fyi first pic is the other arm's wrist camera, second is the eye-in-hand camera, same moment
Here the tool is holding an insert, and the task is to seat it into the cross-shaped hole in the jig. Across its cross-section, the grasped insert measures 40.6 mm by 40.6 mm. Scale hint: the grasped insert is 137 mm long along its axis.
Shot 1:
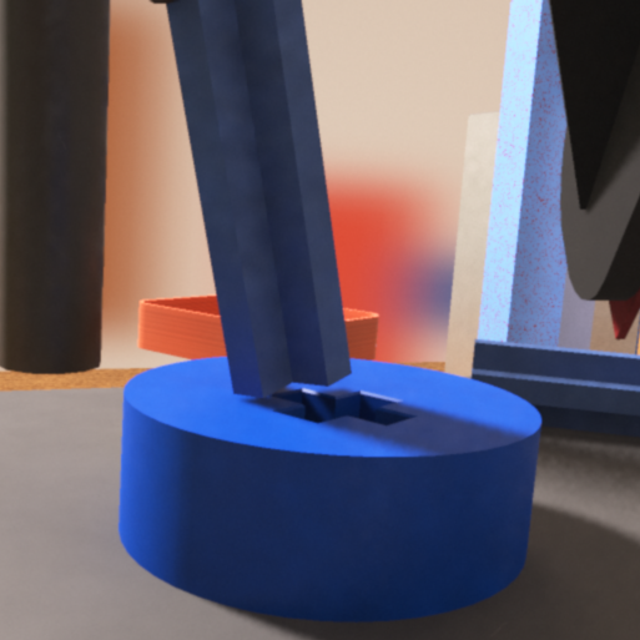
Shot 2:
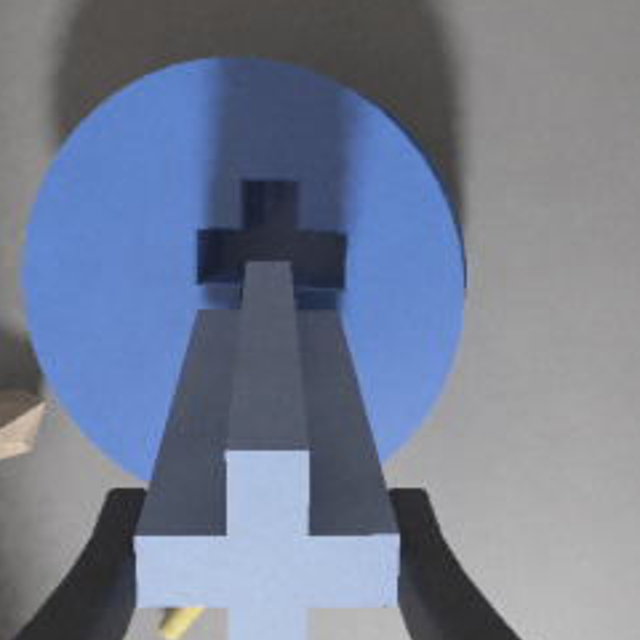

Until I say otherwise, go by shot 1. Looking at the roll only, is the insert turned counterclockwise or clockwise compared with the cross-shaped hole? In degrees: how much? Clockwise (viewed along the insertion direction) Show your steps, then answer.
Across its tip, its midline runs from (244, 369) to (340, 380)
Matched to the cross-shaped hole, that would run from (244, 369) to (340, 380)
So it's rolled about 0°
Answer: 0°

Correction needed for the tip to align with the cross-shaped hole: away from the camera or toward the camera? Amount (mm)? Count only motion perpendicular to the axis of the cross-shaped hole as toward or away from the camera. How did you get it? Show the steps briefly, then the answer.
Shot 1: tip at (290, 374), cross-shaped hole at (341, 405)
Shot 2: tip at (268, 330), cross-shaped hole at (269, 258)
Let g be the gap along the axis, d the offset away from shot 1's camera, and s the offset to the right in shot 1
s ≈ -16.8 mm
In shot 1 it looks 8.7 mm out along the axis: 0.97 g + 0.24 d + 0.01 s = 8.7
In shot 2 it looks 9.2 mm out along the axis: 0.23 g + 0.96 d + 0.18 s = 9.2
Solving: g = 6.4 mm, d = 11.2 mm
Answer: Toward, 11.2 mm

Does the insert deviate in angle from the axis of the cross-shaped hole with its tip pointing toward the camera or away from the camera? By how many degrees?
Away, 6°

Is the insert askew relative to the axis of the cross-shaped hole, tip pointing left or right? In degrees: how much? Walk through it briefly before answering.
Tip at (290, 374)
50 mm back along its center line: (266, 221)
If it were straight, that would be at (300, 219)
The difference has a component of 32.8 px left
At about 3.22 px/mm, that's 32.8 / 3.22 = 10.2 mm
Its back end leans asin(10.2 / 50) = 12° that way, so its tip points right
Answer: Right, 12°

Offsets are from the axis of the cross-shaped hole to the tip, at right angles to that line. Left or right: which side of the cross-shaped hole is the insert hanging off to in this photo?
left

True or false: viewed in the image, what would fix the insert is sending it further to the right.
True

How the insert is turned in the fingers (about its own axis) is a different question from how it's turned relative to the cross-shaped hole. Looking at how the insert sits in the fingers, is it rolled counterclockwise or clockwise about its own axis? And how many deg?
0°
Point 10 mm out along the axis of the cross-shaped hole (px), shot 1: (343, 374)
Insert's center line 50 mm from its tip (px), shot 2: (268, 387)
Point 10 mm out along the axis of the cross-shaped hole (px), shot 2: (261, 262)
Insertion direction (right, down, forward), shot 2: [0.18, -0.21, 0.96]
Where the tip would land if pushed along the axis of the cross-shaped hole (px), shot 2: (272, 327)
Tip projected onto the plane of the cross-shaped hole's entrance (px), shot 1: (289, 393)

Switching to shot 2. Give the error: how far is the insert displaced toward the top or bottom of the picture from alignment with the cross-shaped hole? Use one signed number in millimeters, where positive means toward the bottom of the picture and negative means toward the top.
+20.2 mm

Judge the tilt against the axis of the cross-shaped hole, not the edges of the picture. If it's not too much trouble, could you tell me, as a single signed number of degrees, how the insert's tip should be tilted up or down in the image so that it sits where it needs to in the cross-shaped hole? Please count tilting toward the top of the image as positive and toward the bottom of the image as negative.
-6°

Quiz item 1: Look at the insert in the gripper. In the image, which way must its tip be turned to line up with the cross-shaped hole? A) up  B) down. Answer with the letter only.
B
